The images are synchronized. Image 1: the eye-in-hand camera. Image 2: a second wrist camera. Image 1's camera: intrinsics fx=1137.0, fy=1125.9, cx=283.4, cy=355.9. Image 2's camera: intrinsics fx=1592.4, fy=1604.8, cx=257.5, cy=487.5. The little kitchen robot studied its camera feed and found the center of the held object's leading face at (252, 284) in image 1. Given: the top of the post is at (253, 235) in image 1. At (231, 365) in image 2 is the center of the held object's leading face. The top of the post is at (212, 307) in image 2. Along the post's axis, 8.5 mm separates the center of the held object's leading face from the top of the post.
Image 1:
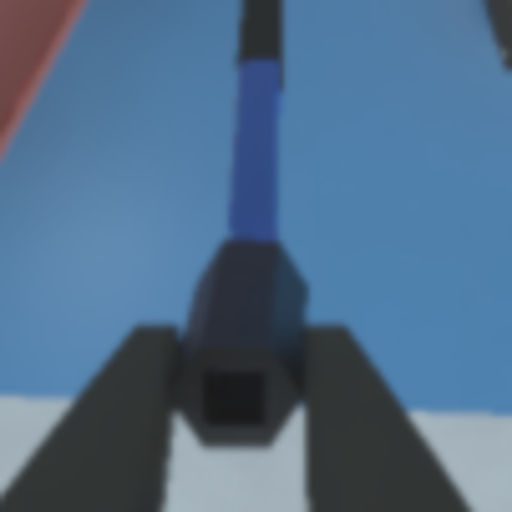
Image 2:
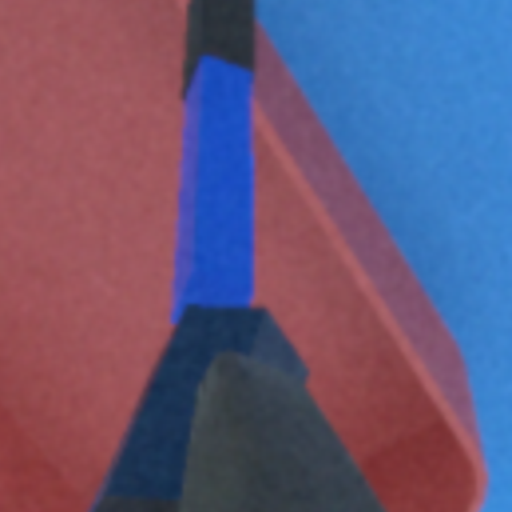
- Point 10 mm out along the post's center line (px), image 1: (252, 276)
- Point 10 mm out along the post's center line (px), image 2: (211, 365)
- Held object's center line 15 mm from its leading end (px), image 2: (198, 457)
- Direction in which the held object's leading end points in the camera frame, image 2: [0.17, -0.56, 0.81]
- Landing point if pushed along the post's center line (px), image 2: (232, 316)
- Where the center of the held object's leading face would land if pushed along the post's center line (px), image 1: (253, 248)

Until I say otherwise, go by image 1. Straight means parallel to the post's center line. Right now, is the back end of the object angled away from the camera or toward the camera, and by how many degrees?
Toward the camera, 10 degrees

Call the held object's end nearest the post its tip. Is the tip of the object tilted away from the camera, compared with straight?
Yes

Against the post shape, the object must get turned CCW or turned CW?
CCW

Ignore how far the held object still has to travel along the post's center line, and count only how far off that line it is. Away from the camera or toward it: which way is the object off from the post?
away

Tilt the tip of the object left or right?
Left

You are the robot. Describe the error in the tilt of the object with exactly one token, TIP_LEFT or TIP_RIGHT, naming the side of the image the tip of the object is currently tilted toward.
TIP_RIGHT

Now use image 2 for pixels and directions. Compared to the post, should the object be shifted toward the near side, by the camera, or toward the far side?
Toward the near side, 0.9 mm.

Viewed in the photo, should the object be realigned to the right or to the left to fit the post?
Left

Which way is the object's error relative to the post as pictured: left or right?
Right
